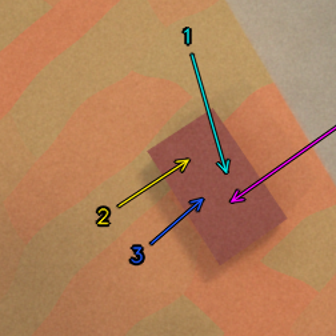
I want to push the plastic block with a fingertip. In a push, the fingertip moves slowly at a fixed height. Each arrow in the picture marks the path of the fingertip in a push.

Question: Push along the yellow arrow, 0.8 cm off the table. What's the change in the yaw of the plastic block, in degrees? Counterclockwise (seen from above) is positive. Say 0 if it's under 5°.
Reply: -26
